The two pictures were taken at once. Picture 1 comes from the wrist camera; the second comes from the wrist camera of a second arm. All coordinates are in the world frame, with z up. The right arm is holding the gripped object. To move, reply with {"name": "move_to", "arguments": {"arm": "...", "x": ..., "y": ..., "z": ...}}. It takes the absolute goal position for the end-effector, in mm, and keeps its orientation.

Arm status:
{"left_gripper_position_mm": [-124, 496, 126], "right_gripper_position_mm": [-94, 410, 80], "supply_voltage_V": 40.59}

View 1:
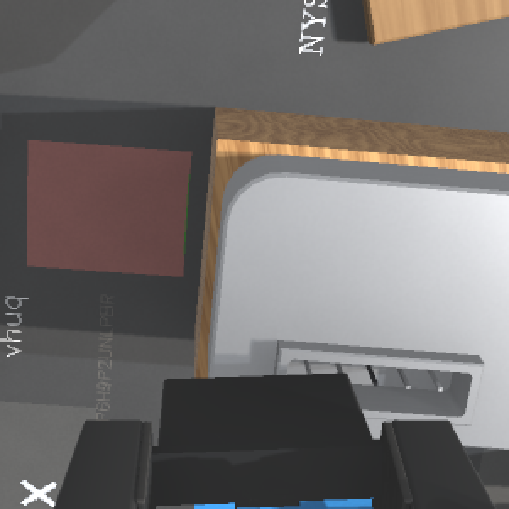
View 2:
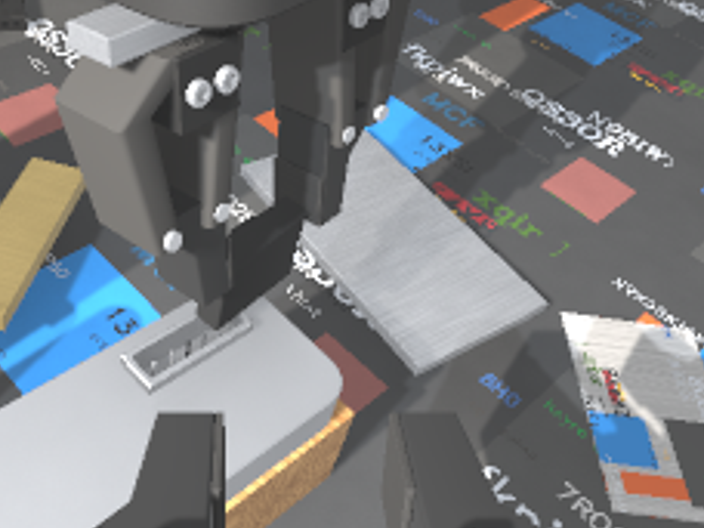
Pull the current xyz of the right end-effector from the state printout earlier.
[-94, 410, 80]
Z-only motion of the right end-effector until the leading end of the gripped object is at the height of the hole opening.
{"name": "move_to", "arguments": {"arm": "right", "x": -94, "y": 410, "z": 78}}
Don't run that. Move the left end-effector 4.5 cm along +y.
{"name": "move_to", "arguments": {"arm": "left", "x": -124, "y": 541, "z": 126}}
